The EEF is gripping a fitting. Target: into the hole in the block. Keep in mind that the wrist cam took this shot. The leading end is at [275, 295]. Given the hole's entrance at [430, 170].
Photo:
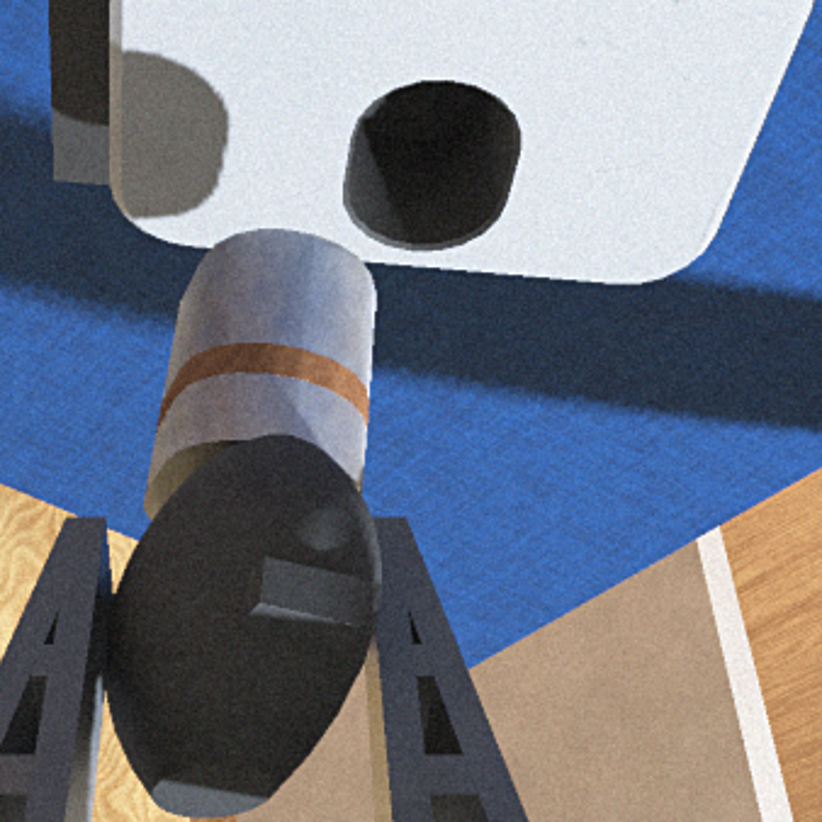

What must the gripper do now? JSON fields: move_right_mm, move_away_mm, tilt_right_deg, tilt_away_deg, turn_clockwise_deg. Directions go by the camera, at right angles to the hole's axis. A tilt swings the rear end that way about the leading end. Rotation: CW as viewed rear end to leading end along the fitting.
{"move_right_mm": 20.7, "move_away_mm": 3.3, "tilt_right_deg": 5, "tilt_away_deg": -10, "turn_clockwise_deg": -13}

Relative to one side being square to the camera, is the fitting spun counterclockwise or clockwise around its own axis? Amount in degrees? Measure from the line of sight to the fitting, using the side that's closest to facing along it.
13° clockwise

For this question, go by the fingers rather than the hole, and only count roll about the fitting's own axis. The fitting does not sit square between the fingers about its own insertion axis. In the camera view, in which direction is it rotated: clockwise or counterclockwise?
Clockwise
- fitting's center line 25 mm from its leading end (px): [251, 484]
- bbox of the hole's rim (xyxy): [348, 84, 515, 247]
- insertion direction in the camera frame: [0.05, -0.63, 0.77]
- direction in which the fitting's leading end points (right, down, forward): [0.12, -0.76, 0.65]
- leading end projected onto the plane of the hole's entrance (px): [283, 154]
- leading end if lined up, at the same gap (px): [441, 312]
